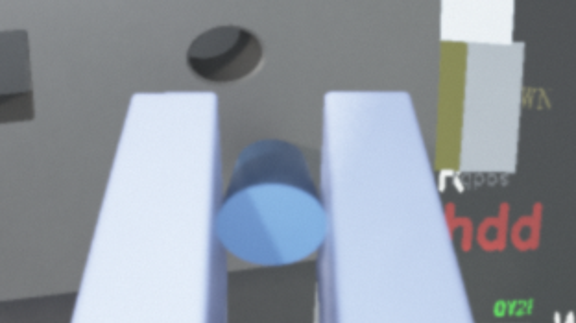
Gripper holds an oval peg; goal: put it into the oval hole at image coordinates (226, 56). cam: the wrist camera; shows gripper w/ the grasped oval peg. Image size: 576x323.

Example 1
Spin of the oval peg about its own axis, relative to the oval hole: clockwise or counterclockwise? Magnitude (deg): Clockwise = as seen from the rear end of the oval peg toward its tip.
2.6° clockwise
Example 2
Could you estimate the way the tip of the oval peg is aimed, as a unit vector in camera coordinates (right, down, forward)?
[0.00, -0.12, 0.99]
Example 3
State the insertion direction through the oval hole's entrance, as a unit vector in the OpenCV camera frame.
[-0.27, -0.37, 0.89]
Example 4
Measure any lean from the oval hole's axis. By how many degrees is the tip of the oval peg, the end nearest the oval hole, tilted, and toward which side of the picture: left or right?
14.7° to the right
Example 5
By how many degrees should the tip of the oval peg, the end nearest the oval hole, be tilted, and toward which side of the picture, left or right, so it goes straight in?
14.7° to the left
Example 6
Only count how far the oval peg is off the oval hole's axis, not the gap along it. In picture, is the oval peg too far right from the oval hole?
Yes
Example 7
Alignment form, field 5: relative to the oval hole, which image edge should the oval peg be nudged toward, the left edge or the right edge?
Left edge
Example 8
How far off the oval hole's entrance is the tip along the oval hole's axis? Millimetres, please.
1.4 mm
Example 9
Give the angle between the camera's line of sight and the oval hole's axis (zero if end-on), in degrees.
19.6
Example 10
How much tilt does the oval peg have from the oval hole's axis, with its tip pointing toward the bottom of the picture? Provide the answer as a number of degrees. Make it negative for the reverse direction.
15.5
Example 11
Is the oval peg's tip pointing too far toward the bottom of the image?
Yes
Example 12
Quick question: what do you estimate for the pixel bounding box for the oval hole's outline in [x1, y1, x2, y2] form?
[189, 28, 262, 83]
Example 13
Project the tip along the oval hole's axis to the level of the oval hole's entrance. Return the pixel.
[268, 160]
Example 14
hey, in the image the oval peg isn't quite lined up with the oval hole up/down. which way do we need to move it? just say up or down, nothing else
up
